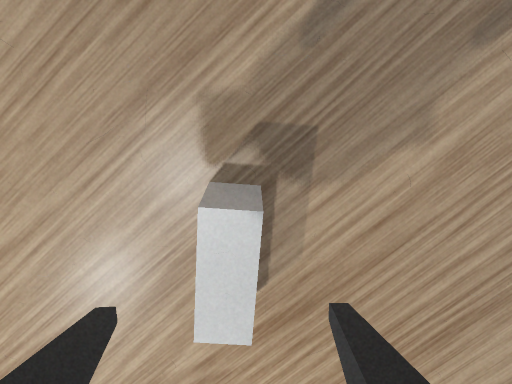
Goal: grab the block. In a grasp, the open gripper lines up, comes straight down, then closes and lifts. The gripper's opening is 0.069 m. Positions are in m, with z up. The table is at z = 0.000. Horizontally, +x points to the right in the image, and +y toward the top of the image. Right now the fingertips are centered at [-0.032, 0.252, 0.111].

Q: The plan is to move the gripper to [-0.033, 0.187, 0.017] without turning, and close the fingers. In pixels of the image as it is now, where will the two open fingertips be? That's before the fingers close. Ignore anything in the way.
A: [181, 311] and [290, 309]

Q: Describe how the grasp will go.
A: It's held firmly, and lifts cleanly.

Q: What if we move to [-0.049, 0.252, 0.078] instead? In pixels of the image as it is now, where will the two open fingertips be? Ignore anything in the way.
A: [106, 264] and [272, 261]

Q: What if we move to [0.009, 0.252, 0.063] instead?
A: [246, 248] and [396, 245]

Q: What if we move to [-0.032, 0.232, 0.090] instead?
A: [142, 324] and [314, 321]

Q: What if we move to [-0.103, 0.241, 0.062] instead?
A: [5, 271] and [154, 269]

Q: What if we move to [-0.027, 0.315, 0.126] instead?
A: [84, 121] and [379, 118]
